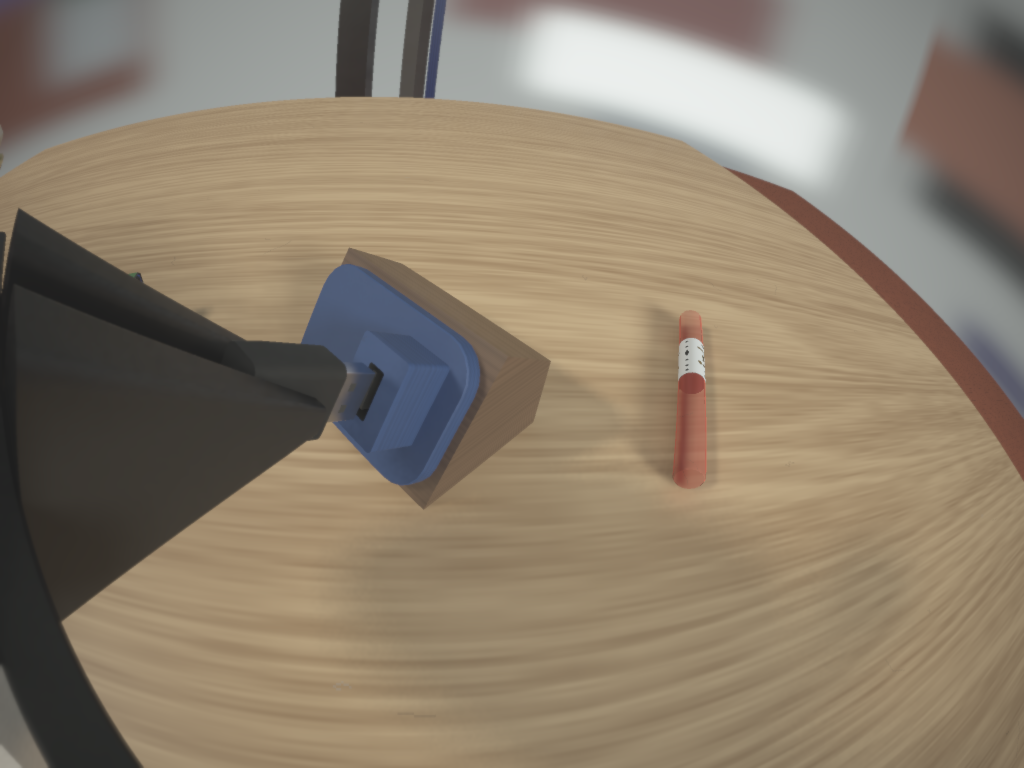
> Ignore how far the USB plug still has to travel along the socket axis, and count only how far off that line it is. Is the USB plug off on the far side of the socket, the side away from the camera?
Yes
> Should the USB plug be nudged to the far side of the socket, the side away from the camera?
No
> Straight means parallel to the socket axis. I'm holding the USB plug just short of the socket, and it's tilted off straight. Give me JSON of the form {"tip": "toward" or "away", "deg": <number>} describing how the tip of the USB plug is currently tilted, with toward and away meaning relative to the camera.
{"tip": "away", "deg": 7}
